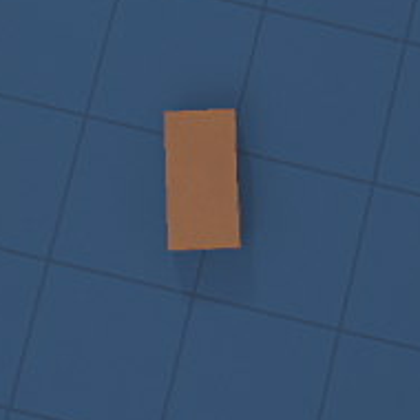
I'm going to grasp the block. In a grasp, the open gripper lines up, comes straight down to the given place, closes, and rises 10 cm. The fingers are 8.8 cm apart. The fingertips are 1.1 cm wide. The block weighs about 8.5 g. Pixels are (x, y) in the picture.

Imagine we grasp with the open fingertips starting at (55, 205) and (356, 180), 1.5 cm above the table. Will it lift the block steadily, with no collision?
No.
